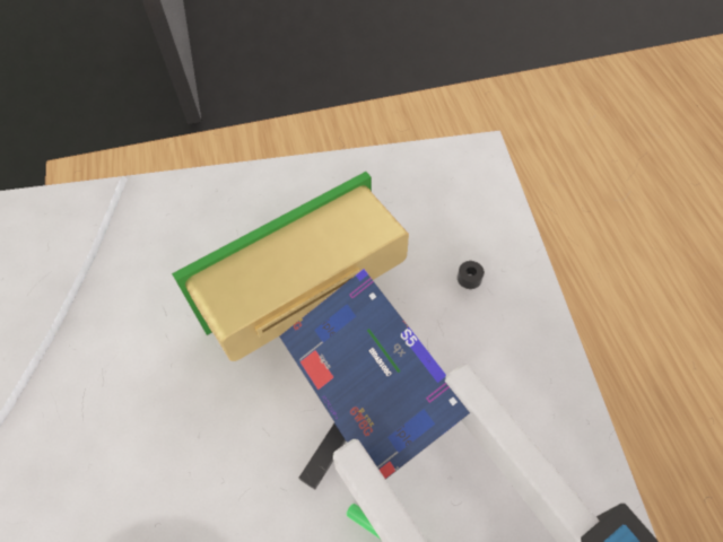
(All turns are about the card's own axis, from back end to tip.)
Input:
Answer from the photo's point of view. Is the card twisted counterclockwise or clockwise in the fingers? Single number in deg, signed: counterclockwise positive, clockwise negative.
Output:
20
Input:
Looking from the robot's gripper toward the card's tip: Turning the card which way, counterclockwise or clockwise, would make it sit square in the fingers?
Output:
clockwise
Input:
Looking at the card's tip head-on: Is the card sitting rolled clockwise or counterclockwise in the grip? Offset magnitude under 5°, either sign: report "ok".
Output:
clockwise
